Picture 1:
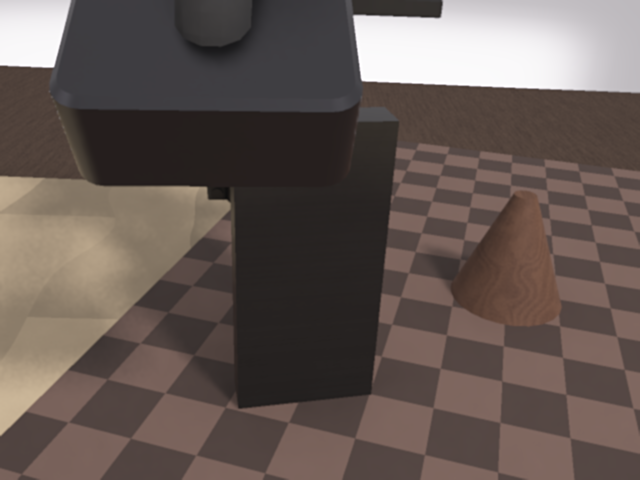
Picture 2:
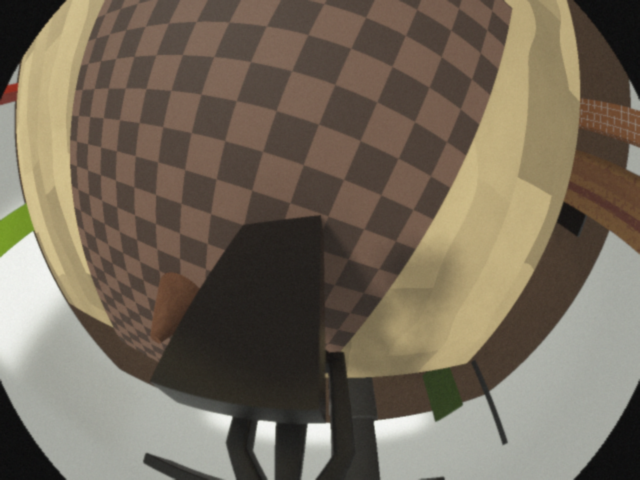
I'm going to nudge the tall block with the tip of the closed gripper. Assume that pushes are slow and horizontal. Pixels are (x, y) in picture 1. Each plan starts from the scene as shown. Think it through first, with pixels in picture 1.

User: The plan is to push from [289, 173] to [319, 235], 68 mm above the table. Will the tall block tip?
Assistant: Center of mass: [307, 266]
The push is 68 mm up, and the edge of the base is 8 mm past the center of mass.
Tipping takes table friction over about 0.1, and most tables have more.
Answer: Yes

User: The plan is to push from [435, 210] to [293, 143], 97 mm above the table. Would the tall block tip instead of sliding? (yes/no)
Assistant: Center of mass: [307, 266]
The push is 97 mm up, and the edge of the base is 9 mm past the center of mass.
Tipping takes table friction over about 0.1, and most tables have more.
Answer: yes
